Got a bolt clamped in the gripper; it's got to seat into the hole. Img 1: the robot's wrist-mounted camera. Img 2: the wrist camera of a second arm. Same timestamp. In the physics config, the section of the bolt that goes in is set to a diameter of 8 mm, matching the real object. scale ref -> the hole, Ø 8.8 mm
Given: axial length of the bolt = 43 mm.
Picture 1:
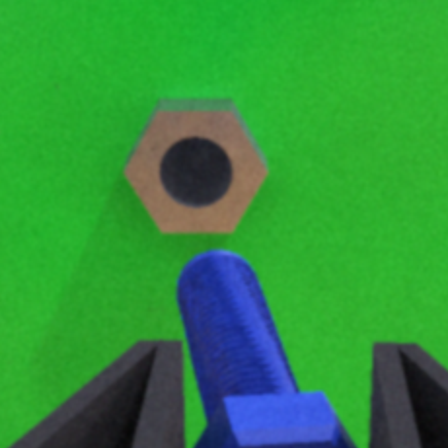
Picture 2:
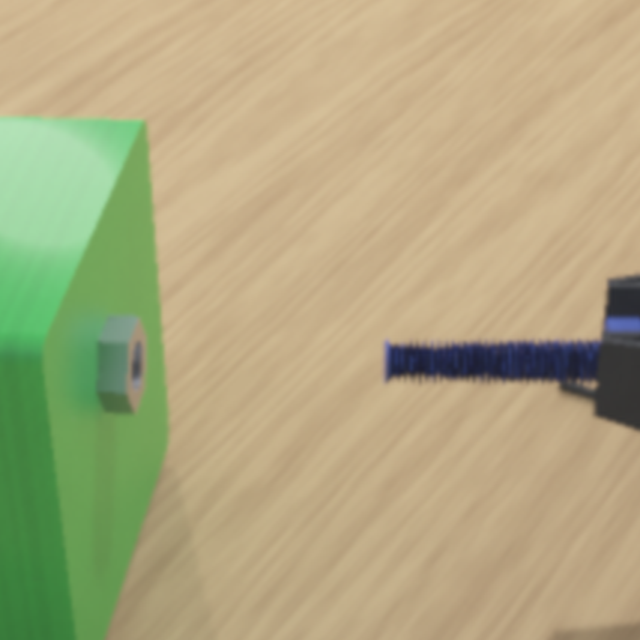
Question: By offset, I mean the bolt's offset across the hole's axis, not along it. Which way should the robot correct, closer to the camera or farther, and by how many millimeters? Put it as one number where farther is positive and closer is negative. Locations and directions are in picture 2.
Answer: -0.9 mm

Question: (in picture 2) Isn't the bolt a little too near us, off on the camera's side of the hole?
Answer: No

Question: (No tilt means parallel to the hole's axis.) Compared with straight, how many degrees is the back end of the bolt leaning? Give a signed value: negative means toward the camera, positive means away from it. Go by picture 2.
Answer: +5.5°

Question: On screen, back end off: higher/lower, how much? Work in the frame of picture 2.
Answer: Higher, 3.0°

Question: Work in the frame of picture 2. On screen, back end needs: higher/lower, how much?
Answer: Lower, 3.0°

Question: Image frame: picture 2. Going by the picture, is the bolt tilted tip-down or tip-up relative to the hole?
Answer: tip-down

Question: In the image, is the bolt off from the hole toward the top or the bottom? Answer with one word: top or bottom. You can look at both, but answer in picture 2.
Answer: top
